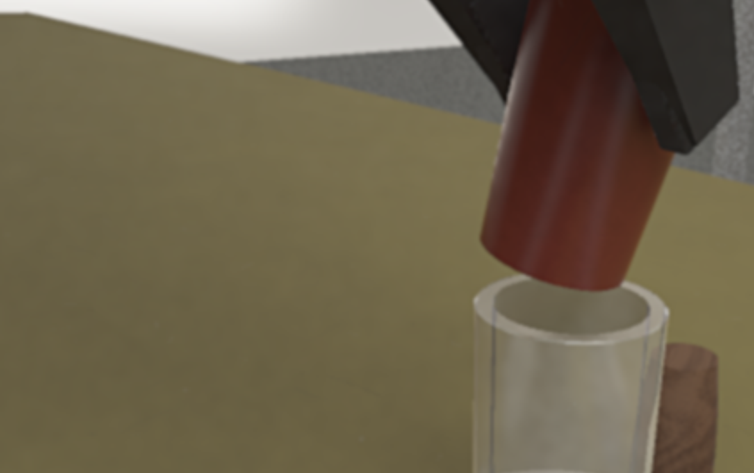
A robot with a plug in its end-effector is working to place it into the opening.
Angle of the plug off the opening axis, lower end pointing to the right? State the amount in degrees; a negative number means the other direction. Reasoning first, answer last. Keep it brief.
Lower end at [553, 256]
30 mm back along its center line: [609, 69]
If it were straight, that would be at [562, 59]
The difference has a component of 47.4 px to the right
At about 6.8 px/mm, that's 47.4 / 6.8 = 7.0 mm
Its top leans asin(7.0 / 30) = 13° that way, so its lower end points to the left
Answer: -13
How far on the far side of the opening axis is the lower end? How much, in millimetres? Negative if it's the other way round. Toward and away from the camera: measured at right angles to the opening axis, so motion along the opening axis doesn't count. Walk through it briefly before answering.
Lower end at [553, 256], opening at [571, 303]
Gap along the axis ≈ 9.3 mm
Pushed straight in, it lands at [550, 309]
Its miss has a component of 7.4 px nearer to the camera
Scale that way ≈ 2.17 px/mm
Offset = 7.4 / 2.17 = 3.4 mm
Answer: -3.4
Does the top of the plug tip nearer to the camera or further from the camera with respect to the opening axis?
nearer
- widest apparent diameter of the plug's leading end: 151 px
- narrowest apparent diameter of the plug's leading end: 52 px
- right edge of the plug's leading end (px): [624, 277]
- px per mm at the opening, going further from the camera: 2.1
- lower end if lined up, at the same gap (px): [575, 250]
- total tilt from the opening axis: 14°
